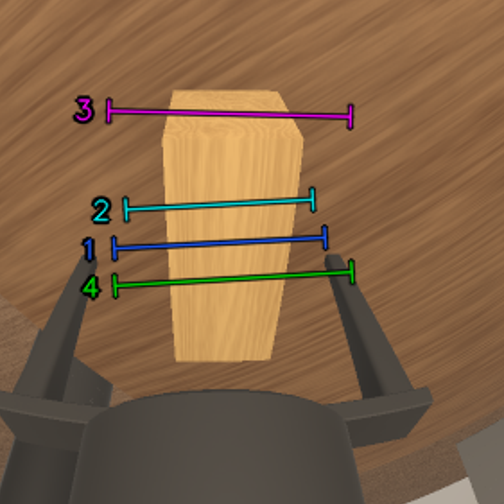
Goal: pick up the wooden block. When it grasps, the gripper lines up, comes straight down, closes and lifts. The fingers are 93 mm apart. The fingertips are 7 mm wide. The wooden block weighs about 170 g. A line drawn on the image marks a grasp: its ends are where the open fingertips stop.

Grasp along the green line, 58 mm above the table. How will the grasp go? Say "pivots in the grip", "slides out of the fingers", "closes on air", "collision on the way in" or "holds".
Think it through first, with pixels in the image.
Open fingertips: [115, 285] and [351, 272]
Way in: clear.
Between the pads: nothing. They close 6 mm short of it.
Answer: closes on air
